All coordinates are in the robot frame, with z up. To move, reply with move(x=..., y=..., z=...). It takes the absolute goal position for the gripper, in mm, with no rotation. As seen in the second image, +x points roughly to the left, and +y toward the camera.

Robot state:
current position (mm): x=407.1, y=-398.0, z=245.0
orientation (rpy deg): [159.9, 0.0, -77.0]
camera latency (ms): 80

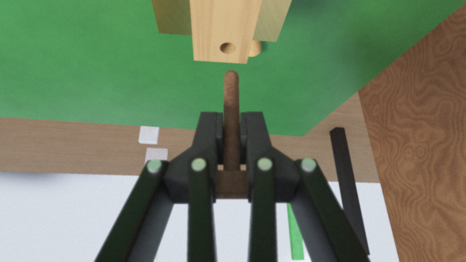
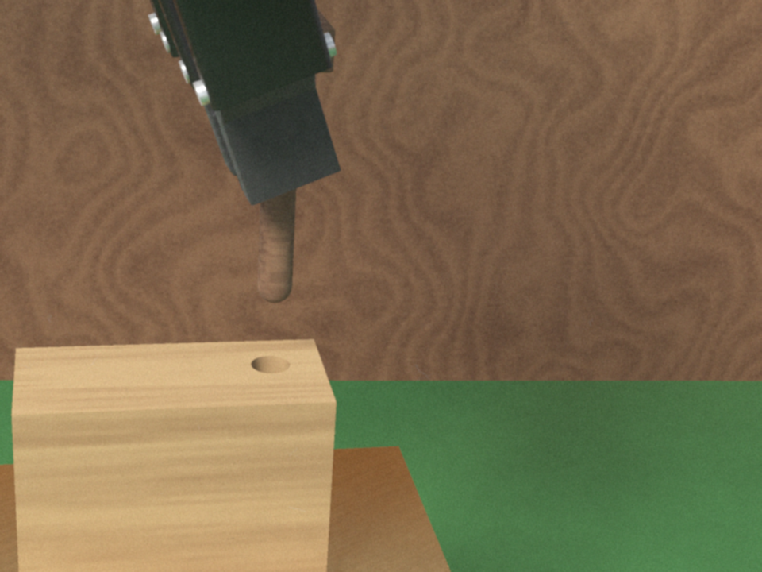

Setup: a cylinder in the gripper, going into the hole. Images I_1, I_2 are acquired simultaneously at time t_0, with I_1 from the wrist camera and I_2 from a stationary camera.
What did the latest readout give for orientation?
[159.9, 0.0, -77.0]

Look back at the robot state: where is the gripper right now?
x=407.1, y=-398.0, z=245.0

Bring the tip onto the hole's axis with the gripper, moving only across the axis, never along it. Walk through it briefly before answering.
Now at x=407.1, y=-398.0, z=245.0
Move by x=0.4, y=2.0, z=0.0
x: 407.1 + 0.4 = 407.5
y: -398.0 + 2.0 = -396.0
z: 245.0 + 0.0 = 245.0
Answer: move(x=407.5, y=-396.0, z=245.0)

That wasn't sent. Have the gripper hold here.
move(x=407.1, y=-398.0, z=245.0)
